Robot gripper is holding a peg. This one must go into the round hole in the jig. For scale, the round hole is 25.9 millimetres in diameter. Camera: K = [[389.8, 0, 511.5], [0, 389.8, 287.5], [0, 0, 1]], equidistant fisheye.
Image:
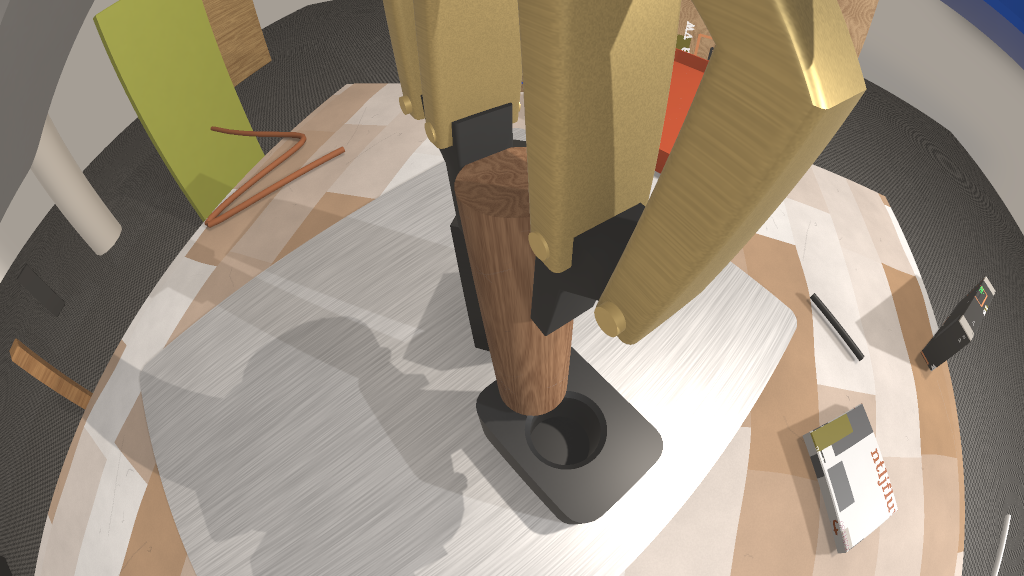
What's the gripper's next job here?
Tilt the peg's upper end 4° right and 4° toward the camera, pivoting on its lower end. Shift the peg 16 mm right and 13 mm toward the camera. Then push it straight in.
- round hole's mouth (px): (566, 429)
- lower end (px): (532, 384)
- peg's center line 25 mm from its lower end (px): (530, 348)
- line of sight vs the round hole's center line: 16°
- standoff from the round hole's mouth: 3 mm
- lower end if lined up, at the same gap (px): (567, 427)
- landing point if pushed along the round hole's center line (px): (532, 387)
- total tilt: 6°
